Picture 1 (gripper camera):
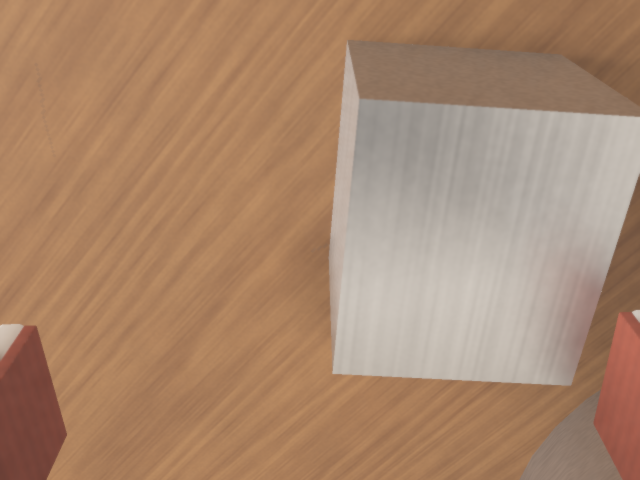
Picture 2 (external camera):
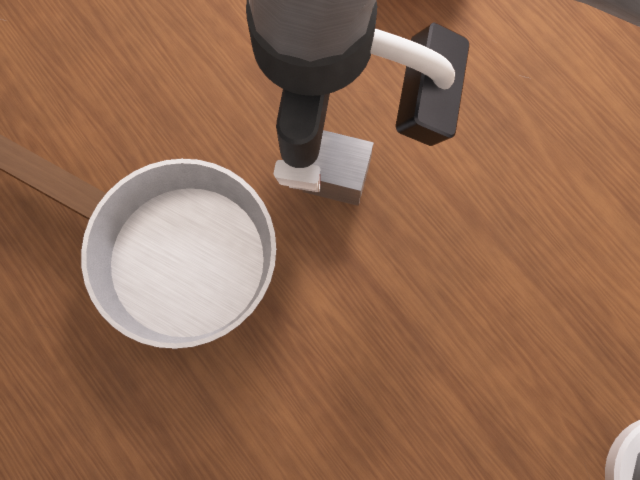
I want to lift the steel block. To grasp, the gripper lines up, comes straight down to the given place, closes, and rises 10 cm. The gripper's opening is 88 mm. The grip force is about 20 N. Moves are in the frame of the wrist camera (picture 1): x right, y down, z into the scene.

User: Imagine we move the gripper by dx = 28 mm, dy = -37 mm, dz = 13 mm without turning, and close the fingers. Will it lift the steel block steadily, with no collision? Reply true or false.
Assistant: true
